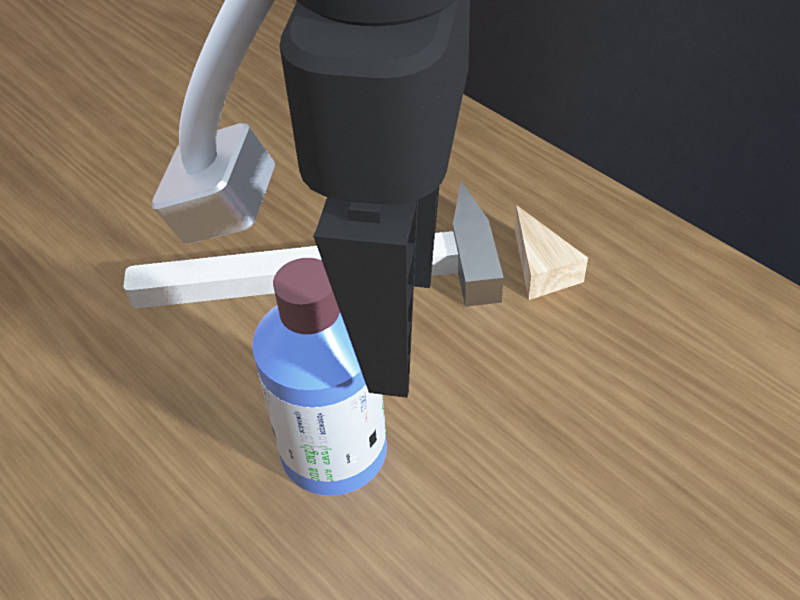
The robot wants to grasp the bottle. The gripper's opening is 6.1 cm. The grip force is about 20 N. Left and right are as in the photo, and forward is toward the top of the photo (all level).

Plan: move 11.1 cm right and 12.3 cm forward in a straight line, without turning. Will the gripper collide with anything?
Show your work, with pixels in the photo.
Path of the gripper's tip: (401, 335) to (605, 154)
Height above the table: 10.8 cm to 10.8 cm
Nothing is in the way.
Answer: No
